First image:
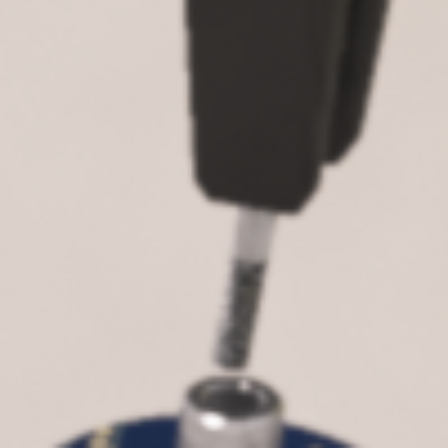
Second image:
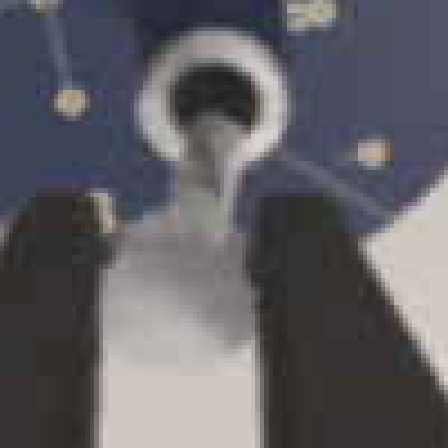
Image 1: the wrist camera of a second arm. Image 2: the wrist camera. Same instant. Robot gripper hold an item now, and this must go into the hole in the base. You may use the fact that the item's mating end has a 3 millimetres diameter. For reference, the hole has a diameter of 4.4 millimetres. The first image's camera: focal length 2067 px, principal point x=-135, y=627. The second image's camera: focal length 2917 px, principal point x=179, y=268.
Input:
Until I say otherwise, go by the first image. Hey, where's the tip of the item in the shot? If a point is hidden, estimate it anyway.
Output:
x=228, y=364

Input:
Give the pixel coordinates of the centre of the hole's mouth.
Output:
x=233, y=397

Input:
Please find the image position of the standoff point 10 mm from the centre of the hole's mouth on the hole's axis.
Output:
x=244, y=278

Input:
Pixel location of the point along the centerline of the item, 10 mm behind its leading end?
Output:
x=252, y=239

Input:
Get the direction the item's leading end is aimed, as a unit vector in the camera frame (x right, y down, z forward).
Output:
[-0.08, 0.85, 0.53]

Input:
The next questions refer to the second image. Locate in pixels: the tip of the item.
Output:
x=214, y=141

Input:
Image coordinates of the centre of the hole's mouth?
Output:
x=214, y=105

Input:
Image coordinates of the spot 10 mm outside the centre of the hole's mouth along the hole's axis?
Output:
x=216, y=203

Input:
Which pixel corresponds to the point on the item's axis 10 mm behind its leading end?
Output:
x=194, y=229

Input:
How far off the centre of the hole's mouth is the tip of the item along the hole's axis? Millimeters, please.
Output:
2.7 mm

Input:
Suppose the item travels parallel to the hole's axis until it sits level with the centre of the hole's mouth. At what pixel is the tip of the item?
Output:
x=213, y=116

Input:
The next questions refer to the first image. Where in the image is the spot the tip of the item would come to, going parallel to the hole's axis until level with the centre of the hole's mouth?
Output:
x=226, y=395

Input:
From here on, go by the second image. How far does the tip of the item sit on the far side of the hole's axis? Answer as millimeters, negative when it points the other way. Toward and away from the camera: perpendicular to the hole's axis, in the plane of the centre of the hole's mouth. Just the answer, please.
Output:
0.6

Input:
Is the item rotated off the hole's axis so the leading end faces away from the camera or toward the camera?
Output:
away

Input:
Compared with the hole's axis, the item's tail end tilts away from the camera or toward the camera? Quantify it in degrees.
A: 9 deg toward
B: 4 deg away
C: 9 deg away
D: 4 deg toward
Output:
D

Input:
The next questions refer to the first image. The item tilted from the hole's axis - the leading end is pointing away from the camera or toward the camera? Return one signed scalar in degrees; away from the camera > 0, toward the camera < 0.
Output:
-5
